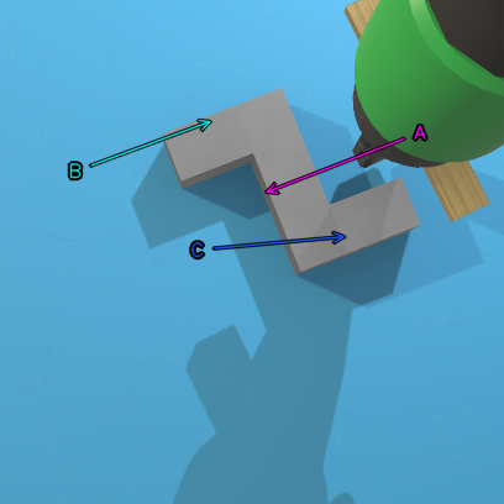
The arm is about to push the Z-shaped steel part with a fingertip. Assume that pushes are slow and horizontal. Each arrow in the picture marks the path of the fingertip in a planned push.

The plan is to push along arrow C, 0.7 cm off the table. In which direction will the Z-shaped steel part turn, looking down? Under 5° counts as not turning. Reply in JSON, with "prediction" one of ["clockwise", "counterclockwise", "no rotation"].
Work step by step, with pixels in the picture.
The push goes from (214, 248) to (343, 236).
In the picture, it goes mostly right.
The center of mass is at (288, 183).
The push's line passes below the center of mass.
Pushing right, below the center of mass, turns it counterclockwise.
Answer: {"prediction": "counterclockwise"}
